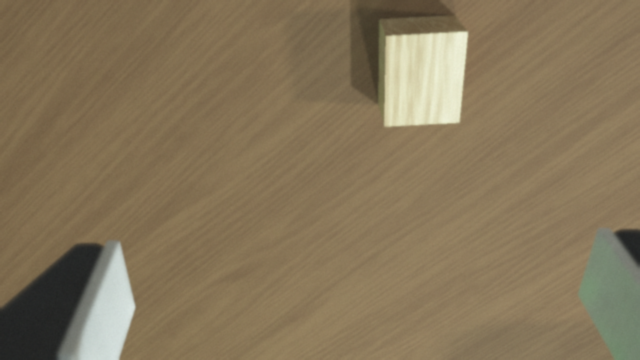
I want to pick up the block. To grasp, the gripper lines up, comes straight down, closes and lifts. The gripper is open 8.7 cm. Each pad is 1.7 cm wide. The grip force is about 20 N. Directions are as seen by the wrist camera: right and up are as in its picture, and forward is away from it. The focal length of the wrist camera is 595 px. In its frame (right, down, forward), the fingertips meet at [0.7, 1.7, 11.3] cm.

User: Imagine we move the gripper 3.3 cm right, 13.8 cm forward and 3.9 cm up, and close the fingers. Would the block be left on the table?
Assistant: Yes
